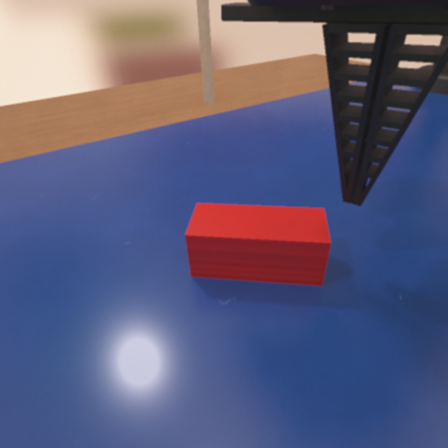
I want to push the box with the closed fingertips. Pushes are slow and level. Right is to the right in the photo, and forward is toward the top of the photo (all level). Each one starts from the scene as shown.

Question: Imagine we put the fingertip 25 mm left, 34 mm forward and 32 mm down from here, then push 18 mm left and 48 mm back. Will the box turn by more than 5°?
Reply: Yes

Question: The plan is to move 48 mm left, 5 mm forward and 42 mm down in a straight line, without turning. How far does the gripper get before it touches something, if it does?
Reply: About 16 mm

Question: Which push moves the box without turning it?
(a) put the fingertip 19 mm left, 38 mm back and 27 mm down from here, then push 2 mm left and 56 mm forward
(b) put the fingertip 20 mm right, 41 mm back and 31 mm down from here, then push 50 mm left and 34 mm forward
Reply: (b)

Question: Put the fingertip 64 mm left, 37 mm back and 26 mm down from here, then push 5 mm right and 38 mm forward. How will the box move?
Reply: It slides, and turns clockwise by about 25° (seen from above).

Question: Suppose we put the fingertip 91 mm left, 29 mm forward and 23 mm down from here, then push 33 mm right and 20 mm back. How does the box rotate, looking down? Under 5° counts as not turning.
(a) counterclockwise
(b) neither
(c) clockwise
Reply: b

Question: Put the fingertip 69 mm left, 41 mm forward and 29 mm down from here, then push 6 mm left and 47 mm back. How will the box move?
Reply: It slides, and turns counterclockwise by about 40° (seen from above).
